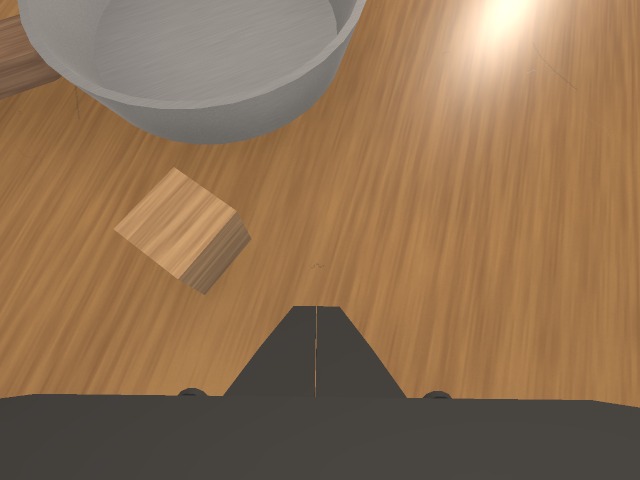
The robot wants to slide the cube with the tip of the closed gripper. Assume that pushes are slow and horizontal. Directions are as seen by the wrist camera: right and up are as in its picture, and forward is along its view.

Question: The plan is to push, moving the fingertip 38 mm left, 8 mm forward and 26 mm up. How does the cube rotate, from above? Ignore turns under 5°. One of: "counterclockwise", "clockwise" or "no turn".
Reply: no turn

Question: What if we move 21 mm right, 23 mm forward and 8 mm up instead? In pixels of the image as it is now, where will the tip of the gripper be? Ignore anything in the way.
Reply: (371, 289)
